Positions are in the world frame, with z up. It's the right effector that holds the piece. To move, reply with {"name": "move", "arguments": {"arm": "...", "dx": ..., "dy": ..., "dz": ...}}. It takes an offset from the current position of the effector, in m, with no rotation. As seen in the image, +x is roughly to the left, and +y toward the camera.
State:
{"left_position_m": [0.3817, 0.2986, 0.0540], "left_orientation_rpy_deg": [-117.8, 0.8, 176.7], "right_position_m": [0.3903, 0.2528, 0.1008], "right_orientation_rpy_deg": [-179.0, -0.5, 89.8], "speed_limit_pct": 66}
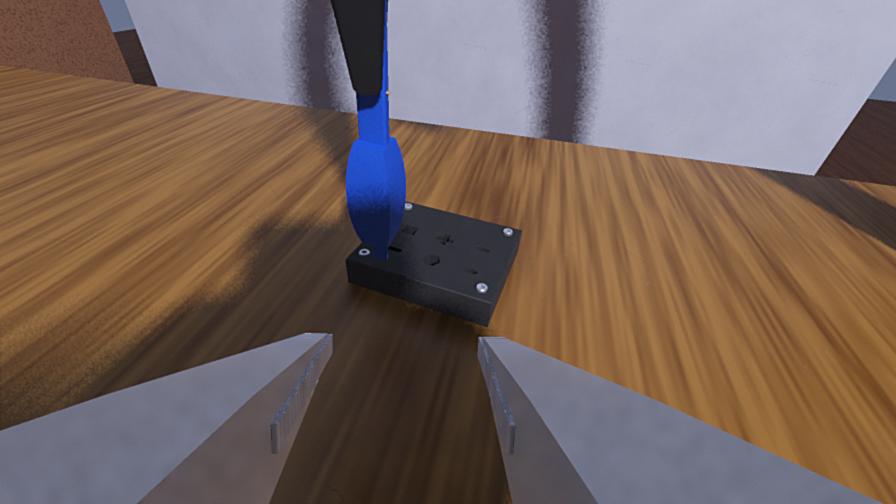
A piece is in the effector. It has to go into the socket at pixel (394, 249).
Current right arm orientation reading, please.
[-179.0, -0.5, 89.8]

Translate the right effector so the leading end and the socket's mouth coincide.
{"name": "move", "arguments": {"arm": "right", "dx": -0.0048, "dy": -0.0112, "dz": -0.0046}}
